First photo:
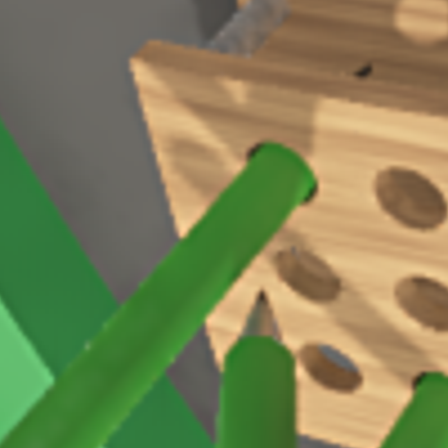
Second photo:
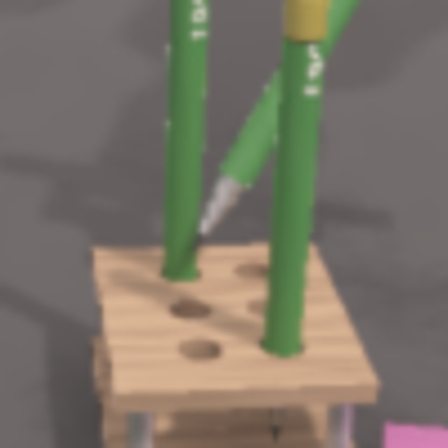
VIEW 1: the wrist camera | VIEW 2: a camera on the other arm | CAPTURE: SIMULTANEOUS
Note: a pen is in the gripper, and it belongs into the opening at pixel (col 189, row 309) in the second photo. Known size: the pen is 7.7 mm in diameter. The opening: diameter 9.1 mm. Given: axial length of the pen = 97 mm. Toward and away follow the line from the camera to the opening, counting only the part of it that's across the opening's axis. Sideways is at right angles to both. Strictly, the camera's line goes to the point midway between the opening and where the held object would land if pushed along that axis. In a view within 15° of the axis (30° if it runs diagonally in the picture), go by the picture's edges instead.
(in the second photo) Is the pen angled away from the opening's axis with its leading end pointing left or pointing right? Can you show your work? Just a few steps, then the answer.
Leading end at [192, 250]
50 mm back along its center line: [313, 44]
If it were straight, that would be at [202, 21]
The difference has a component of 115.9 px right
At about 4.95 px/mm, that's 115.9 / 4.95 = 23.4 mm
Its rear end leans asin(23.4 / 50) = 28° that way, so its leading end points left
Final answer: left
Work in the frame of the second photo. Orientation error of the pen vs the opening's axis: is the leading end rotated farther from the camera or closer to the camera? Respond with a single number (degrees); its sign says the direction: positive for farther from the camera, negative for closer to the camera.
-22
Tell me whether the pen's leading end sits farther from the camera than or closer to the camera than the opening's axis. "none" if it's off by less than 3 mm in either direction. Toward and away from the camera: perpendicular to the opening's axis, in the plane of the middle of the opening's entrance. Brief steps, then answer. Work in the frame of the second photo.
The second photo: leading end at [192, 250], opening at [189, 309]
The first photo: leading end at [262, 292], opening at [306, 276]
Let g be the gap along the axis, d the offset away from the second photo's camera, and s the offset to the right in the second photo
s ≈ 0.2 mm
In the second photo it looks 12.3 mm out along the axis: 0.88 g + 0.48 d = 12.3
In the first photo it looks 4.5 mm out along the axis: 0.8 g - 0.53 d - 0.26 s = 4.5
Solving: g = 10.2 mm, d = 6.9 mm
Final answer: farther
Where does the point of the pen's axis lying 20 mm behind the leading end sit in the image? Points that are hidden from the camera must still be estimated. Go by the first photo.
[259, 378]
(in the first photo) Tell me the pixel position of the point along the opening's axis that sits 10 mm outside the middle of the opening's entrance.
[265, 329]
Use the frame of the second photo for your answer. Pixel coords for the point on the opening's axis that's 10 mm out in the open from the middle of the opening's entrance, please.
[191, 266]
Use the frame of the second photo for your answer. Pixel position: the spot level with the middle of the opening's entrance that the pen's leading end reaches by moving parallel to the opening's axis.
[191, 293]
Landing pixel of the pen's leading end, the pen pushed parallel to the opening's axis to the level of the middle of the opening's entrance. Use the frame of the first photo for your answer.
[304, 238]
